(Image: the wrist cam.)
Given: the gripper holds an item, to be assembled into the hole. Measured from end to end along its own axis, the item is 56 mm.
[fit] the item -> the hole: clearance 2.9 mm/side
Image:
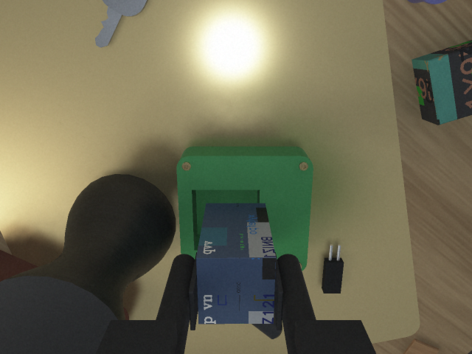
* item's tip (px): (235, 229)
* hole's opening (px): (226, 221)
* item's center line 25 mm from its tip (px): (235, 253)
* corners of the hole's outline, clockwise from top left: (191, 190), (259, 190), (258, 250), (194, 250)
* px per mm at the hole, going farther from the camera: 1.6
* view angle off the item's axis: 27°
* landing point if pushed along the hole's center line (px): (235, 223)
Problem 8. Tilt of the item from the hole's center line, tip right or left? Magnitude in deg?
0°
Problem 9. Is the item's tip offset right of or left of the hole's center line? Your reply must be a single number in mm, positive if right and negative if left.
5.5
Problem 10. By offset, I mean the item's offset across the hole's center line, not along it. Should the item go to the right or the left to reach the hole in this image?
The left
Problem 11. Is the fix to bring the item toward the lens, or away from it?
Toward the lens, 1.4 mm.
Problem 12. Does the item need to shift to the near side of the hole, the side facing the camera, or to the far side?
near
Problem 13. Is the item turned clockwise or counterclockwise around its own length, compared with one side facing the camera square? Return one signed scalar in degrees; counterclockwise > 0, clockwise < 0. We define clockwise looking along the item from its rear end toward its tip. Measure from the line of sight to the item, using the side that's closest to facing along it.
0
